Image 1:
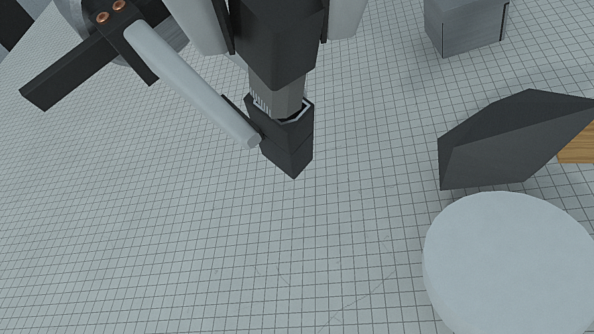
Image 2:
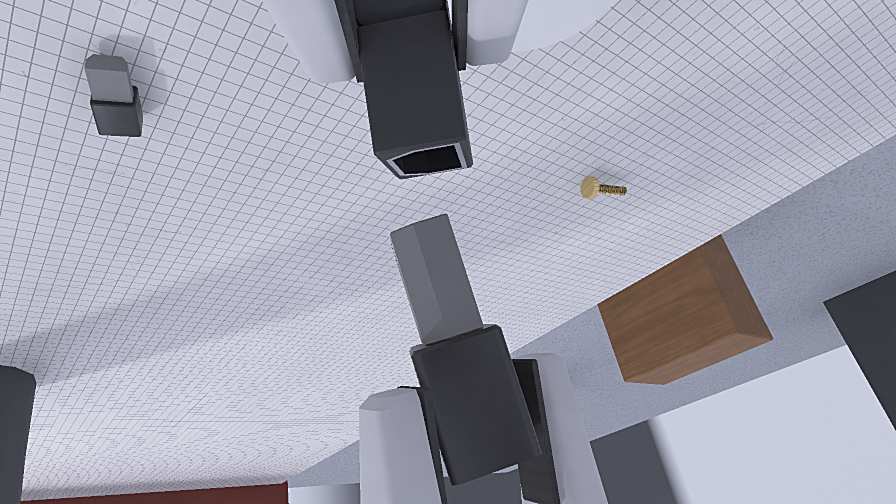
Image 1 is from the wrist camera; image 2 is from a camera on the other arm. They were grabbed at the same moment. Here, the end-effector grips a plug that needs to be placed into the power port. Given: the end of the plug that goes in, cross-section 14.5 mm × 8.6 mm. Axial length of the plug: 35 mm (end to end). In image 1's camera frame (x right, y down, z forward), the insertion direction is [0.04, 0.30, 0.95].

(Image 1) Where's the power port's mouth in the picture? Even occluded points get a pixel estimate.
(278, 101)
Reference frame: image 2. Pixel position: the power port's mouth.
(428, 162)
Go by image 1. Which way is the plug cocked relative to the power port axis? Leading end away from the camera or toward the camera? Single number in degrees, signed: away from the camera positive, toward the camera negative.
-6
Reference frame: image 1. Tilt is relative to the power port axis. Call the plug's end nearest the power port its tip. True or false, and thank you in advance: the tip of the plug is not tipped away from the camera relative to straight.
True
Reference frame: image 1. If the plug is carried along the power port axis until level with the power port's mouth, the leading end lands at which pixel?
(275, 113)
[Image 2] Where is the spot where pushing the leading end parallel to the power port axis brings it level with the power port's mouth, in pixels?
(407, 168)
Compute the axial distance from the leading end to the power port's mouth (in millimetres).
9.5 mm
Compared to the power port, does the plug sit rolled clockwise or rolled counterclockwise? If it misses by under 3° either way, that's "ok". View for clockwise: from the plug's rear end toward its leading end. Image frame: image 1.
Clockwise
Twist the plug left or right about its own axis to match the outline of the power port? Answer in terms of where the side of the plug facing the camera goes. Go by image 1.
Right
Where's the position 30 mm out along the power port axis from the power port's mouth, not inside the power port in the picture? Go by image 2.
(458, 361)
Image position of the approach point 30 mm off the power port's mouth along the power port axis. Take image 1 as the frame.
(268, 41)
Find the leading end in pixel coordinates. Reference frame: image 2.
(416, 229)
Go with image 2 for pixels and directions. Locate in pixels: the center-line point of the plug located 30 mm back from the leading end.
(477, 420)
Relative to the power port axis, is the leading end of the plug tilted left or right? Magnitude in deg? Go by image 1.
Left, 7°
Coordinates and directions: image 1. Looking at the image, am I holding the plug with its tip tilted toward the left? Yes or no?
Yes
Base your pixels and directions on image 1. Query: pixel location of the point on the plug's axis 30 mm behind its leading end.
(274, 15)
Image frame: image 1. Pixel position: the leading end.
(273, 99)
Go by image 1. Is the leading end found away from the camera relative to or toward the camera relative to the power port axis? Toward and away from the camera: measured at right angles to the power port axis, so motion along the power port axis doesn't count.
Toward
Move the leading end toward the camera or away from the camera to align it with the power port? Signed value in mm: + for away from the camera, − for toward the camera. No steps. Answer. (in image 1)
3.8
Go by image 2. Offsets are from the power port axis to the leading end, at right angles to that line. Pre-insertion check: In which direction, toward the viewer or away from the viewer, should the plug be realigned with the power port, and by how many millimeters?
Toward the viewer, 2.4 mm
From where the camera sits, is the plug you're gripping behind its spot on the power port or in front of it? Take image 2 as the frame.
Behind
